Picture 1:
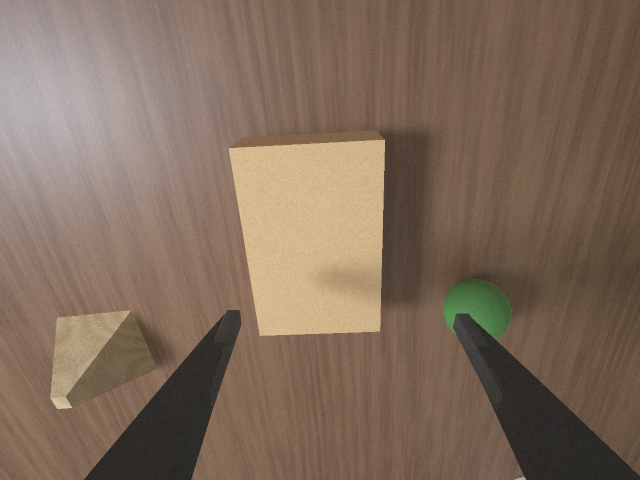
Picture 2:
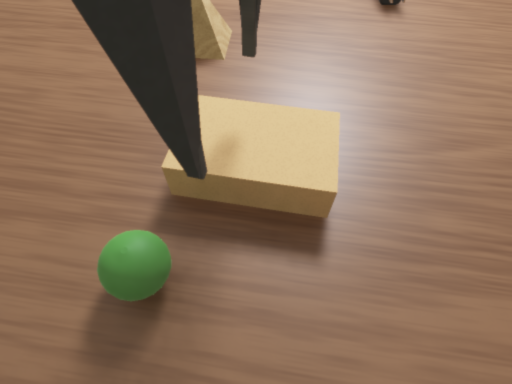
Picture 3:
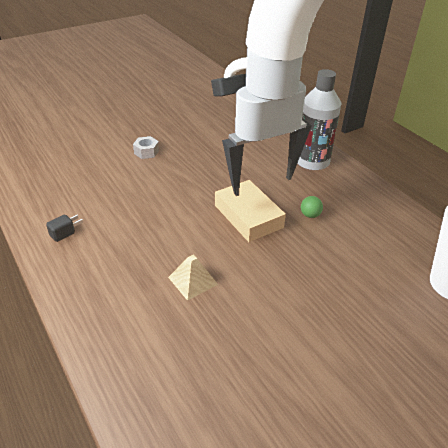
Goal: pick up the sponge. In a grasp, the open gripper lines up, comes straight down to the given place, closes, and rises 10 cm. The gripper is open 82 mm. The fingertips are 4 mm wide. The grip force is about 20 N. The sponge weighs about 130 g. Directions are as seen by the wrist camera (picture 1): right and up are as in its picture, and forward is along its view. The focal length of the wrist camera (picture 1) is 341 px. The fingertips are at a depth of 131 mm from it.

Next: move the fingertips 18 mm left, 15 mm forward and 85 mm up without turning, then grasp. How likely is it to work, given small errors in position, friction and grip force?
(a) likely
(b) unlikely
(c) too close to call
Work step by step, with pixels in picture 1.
Open fingertips: (206, 112) and (398, 114)
Their height above the table: 11 mm
Way in: clear.
Between the pads: nothing. They close 6 mm to the side of it.
Answer: b
